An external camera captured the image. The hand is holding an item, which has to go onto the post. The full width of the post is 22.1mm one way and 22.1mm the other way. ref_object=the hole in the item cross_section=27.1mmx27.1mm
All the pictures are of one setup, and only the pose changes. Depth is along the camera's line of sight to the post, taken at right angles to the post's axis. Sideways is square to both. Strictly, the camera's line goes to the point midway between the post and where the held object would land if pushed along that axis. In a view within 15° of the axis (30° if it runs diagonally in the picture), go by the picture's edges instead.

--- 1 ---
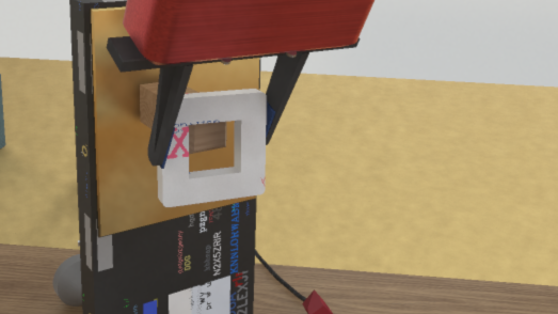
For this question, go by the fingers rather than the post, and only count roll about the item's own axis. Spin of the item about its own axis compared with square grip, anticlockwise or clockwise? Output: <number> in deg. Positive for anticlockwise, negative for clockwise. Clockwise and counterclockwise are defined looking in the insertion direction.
0
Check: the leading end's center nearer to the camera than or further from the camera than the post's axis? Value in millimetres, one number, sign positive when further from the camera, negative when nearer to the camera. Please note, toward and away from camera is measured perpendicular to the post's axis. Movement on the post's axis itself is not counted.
-1.3
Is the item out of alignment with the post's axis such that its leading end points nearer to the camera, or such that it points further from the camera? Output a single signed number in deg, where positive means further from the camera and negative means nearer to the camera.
11
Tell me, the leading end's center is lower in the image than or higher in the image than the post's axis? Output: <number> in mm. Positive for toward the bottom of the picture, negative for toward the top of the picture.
5.6
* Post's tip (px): [210, 131]
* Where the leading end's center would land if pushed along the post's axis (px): [202, 139]

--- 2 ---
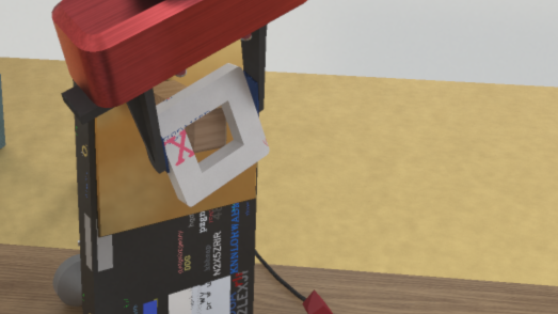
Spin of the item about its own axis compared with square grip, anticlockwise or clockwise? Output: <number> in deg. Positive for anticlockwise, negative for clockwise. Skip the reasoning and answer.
0
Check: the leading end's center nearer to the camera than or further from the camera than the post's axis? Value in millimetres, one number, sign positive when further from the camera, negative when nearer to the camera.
-3.8
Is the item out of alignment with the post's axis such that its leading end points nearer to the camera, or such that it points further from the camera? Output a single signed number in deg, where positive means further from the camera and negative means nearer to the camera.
-1
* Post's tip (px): [210, 131]
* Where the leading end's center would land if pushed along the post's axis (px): [203, 130]
